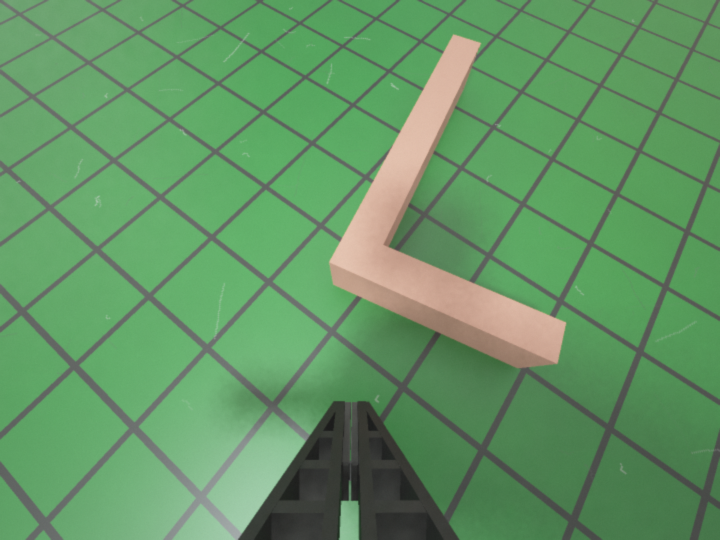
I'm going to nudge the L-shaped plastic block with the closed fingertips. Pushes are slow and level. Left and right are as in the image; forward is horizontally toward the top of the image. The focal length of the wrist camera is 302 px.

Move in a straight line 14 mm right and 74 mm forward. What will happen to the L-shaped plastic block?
It slides, and turns clockwise by about 5° (seen from above).
